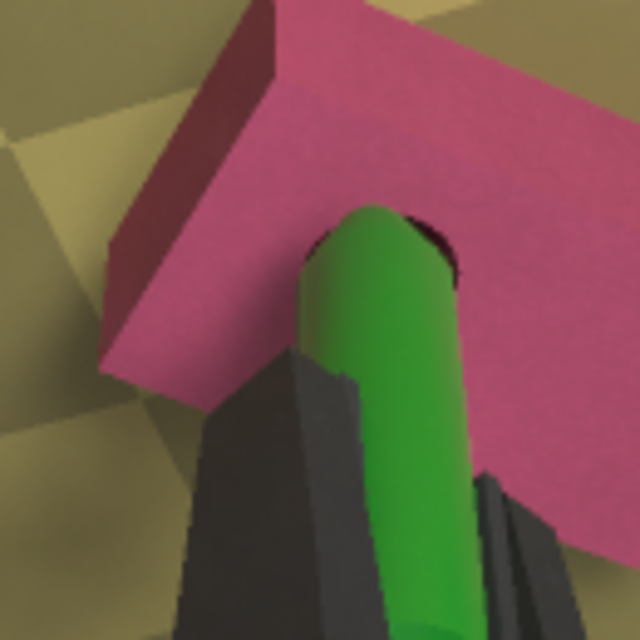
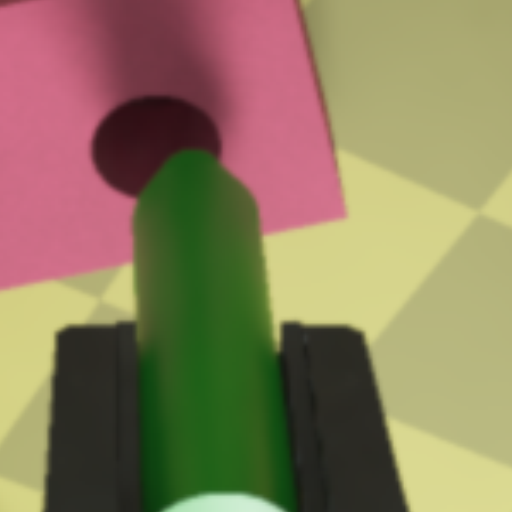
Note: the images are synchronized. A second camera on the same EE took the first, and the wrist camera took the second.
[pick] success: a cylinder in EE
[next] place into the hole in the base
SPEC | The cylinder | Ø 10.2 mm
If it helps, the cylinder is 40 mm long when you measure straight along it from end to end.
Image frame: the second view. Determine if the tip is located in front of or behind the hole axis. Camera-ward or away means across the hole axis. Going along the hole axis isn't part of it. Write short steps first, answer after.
The second view: tip at [192, 173], hole at [156, 149]
The first view: tip at [372, 233], hole at [380, 276]
Let g be the gap along the axis, d the offset away from the second view's camera, and s the offset to the right in the second view
s ≈ 2.9 mm
In the second view it looks 2.1 mm out along the axis: 0.59 g + 0.81 d - 0.01 s = 2.1
In the first view it looks -2.9 mm out along the axis: 0.62 g - 0.57 d - 0.54 s = -2.9
Solving: g = 0.2 mm, d = 2.5 mm
Answer: Behind

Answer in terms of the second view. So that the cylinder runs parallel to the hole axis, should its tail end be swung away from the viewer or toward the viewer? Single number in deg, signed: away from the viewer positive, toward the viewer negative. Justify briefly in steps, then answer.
If it were straight, the cylinder would be seen about 37° from end-on
It's seen about 37° from end-on
Its tail end leans 37 - 37 = 0°
Answer: 0

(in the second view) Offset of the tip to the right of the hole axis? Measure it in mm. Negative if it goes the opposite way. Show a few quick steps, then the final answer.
Tip at [192, 173], hole at [156, 149]
Gap along the axis ≈ 0.2 mm
Pushed straight in, it lands at [192, 172]
Its miss has a component of 34.9 px to the right
Scale that way ≈ 12.22 px/mm
Offset = 34.9 / 12.22 = 2.9 mm
Answer: 2.9

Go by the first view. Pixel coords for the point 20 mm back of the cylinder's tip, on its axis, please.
[383, 434]

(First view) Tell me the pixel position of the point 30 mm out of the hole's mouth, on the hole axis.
[403, 594]

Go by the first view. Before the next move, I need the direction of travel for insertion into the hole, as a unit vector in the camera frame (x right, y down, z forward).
[0.00, -0.54, 0.84]

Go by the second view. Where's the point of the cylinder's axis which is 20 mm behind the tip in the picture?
[205, 337]

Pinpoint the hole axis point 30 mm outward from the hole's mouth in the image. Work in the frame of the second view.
[167, 412]

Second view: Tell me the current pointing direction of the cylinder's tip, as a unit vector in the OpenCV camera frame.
[0.00, -0.53, 0.85]

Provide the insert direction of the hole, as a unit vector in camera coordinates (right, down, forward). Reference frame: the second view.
[0.00, -0.54, 0.84]

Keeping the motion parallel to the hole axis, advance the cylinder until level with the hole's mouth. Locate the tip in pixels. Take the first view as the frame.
[372, 232]
